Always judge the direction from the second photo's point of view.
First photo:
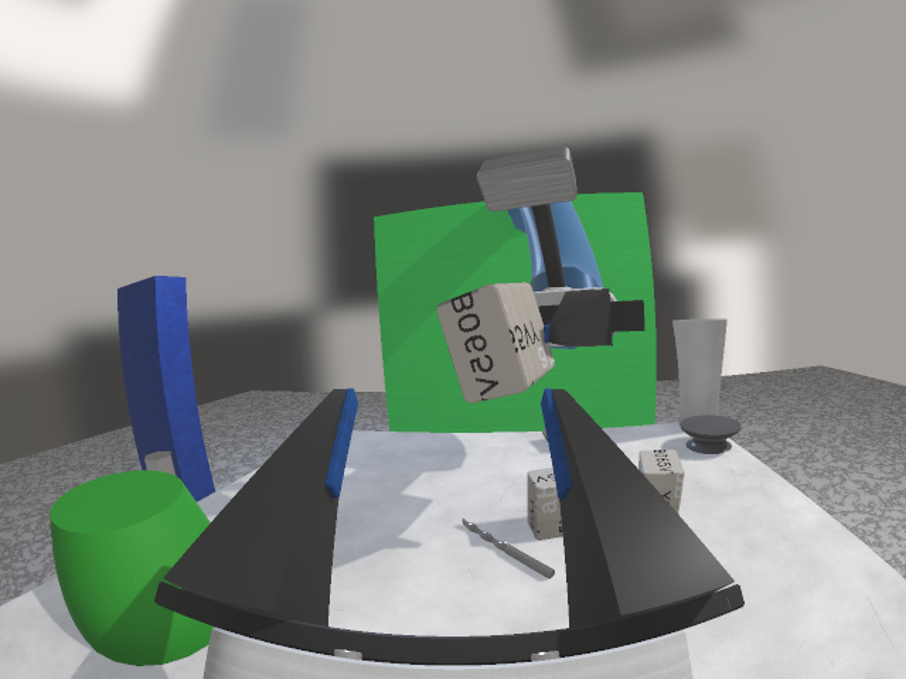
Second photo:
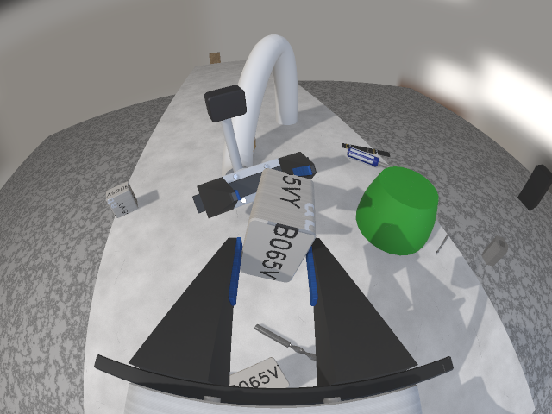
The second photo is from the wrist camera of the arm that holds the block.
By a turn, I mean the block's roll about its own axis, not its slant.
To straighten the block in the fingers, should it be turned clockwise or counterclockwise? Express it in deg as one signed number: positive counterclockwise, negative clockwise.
14

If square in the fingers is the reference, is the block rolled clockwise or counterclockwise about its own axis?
Clockwise
